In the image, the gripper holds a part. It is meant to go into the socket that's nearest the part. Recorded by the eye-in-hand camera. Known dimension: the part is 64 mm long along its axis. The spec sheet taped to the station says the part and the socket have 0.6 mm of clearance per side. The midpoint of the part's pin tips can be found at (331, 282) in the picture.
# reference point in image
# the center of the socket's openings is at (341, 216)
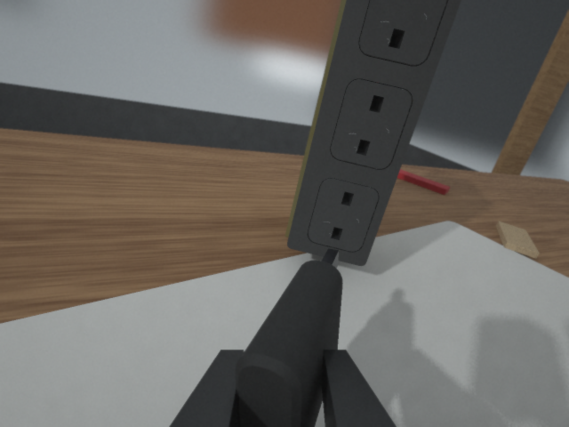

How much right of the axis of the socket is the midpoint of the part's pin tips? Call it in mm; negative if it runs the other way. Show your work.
Leading end at (331, 282), socket at (341, 216)
Gap along the axis ≈ 67.2 mm
Pushed straight in, it lands at (330, 214)
Its miss has a component of 11.0 px left
Scale that way ≈ 1.79 px/mm
Offset = 11.0 / 1.79 = 6.1 mm
Answer: -6.1

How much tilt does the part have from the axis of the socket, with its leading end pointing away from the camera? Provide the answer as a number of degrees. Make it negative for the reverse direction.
4

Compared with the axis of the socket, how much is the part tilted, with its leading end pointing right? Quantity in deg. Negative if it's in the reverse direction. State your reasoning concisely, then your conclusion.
Leading end at (331, 282)
50 mm back along its center line: (287, 383)
If it were straight, that would be at (332, 399)
The difference has a component of 44.9 px left
At about 4.06 px/mm, that's 44.9 / 4.06 = 11.1 mm
Its tail end leans asin(11.1 / 50) = 13° that way, so its leading end points right
Answer: 13

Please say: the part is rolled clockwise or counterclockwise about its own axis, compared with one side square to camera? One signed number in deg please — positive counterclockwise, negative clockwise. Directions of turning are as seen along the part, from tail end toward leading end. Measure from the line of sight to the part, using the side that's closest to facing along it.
17

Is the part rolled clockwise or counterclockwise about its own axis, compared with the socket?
Counterclockwise

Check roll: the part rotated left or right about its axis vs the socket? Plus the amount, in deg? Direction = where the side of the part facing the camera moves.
12° left
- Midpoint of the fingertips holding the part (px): (283, 364)
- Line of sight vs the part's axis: 33°
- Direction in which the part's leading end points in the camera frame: [0.34, -0.31, 0.89]
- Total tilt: 13°
